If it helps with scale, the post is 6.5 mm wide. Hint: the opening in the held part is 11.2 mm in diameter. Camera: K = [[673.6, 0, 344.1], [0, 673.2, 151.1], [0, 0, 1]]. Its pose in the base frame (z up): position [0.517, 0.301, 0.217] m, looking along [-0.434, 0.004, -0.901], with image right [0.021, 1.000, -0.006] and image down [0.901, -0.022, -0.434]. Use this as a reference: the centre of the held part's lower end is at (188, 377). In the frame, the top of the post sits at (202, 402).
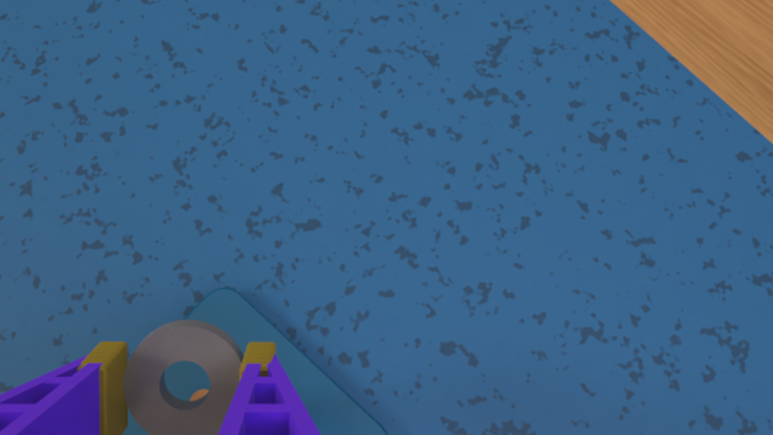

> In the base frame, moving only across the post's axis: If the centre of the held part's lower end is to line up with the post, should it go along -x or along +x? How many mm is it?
3.6 mm +x

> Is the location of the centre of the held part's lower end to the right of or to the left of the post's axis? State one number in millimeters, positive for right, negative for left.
+0.6

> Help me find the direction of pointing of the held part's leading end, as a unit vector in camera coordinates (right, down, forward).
[-0.03, -0.07, 1.00]

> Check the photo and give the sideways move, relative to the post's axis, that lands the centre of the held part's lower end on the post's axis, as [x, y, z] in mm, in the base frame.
[3.6, -0.7, 0.0]

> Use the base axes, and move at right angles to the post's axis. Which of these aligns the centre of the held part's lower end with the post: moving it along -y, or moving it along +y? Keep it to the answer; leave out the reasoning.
-y

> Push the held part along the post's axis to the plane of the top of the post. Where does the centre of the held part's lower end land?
(206, 387)

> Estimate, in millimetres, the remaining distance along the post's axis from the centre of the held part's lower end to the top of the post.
Hard to tell from nearly end-on: about 7 to 26 mm. A look from the side would settle it.

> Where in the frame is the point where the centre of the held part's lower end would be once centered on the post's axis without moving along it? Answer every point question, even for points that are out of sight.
(184, 393)

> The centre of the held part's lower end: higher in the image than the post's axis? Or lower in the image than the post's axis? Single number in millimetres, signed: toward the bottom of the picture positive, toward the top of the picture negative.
-3.6

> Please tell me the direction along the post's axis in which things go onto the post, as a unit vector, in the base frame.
[0.00, 0.00, -1.00]

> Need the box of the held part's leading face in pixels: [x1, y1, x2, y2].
[129, 319, 248, 434]

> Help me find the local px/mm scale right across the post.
4.0

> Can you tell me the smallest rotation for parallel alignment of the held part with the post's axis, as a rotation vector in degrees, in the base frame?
[2, -30, 0]

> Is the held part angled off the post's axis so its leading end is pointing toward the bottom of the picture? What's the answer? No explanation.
no

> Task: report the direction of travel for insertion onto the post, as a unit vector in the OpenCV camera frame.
[0.01, 0.43, 0.90]
